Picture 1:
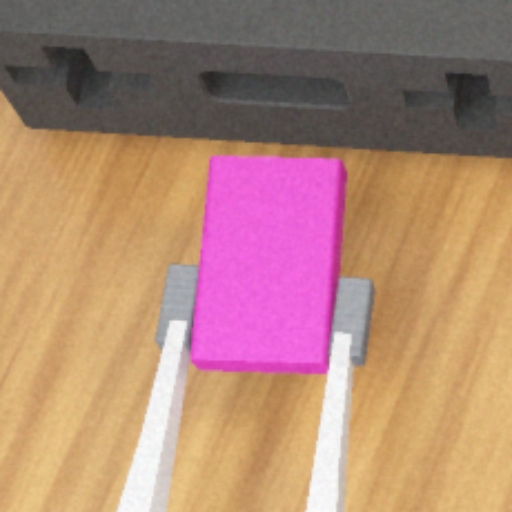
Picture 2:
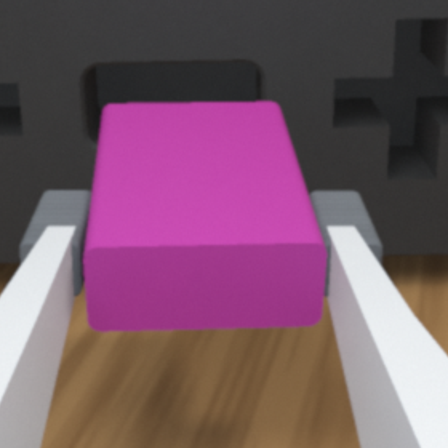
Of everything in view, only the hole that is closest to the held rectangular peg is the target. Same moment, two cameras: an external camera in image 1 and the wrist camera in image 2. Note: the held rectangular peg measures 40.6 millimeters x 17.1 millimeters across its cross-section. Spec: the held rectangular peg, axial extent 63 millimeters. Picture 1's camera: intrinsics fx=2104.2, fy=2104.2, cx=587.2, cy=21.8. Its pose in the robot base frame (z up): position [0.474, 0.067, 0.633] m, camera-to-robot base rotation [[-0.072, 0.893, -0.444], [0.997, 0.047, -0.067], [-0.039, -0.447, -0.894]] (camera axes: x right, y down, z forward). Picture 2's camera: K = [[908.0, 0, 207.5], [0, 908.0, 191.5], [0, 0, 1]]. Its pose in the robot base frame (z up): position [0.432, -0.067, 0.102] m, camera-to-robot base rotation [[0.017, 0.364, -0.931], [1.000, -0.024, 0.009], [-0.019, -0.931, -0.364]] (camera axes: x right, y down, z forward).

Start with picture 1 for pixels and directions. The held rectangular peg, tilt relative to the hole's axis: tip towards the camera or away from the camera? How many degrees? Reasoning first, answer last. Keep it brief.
If it were straight, the held rectangular peg would be seen about 69° from end-on
It's seen about 74° from end-on
Its rear end leans 74 - 69 = 5° away from the camera, so its tip points towards the camera
=> 5 deg towards
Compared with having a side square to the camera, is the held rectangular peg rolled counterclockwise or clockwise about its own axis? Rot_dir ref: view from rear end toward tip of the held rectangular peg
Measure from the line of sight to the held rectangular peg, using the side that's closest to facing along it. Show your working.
Across its tip, its midline runs from (213, 163) to (344, 166)
Square to the camera, that would run from (212, 160) to (345, 170)
So it's rolled about 10° counterclockwise
=> Counterclockwise
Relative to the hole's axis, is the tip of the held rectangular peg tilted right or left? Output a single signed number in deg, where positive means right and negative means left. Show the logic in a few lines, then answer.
Tip at (279, 165)
50 mm back along its center line: (265, 325)
If it were straight, that would be at (254, 320)
The difference has a component of 11.7 px right
At about 3.38 px/mm, that's 11.7 / 3.38 = 3.5 mm
Its rear end leans asin(3.5 / 50) = 4° that way, so its tip points left
=> -4
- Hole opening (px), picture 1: (275, 90)
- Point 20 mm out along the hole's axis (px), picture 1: (265, 149)
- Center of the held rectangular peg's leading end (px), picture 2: (191, 137)
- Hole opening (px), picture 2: (173, 106)
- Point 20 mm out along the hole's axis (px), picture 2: (171, 129)
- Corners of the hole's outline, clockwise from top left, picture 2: (81, 66), (262, 62), (262, 145), (87, 148)
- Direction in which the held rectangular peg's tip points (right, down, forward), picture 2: [-0.05, -0.46, 0.88]
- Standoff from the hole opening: 24.8 mm
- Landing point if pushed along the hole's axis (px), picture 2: (192, 107)
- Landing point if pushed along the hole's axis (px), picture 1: (291, 92)
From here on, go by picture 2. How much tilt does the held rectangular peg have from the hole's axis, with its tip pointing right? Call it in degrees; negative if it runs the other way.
-3
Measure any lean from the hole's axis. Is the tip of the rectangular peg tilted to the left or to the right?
The tip is tilted to the left.
